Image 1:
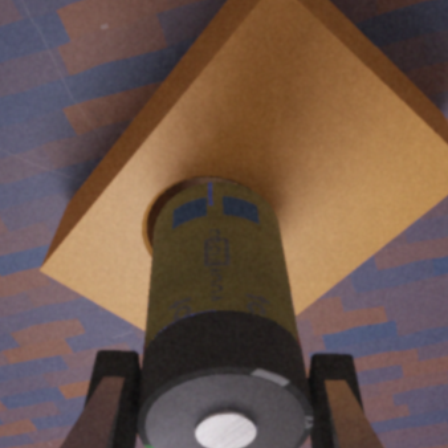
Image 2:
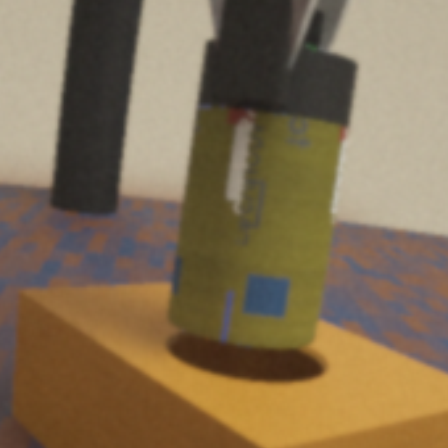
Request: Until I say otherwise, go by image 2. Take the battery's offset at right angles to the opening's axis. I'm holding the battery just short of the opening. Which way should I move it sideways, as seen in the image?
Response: Right.

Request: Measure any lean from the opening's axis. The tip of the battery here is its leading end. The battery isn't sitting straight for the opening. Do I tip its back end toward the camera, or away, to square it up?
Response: Toward

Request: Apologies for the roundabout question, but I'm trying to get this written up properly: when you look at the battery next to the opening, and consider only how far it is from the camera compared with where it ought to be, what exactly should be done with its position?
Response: Move it closer to the camera

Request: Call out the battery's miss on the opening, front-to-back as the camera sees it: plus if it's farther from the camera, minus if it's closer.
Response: +2.9 mm

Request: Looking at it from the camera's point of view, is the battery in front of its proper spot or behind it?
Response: behind
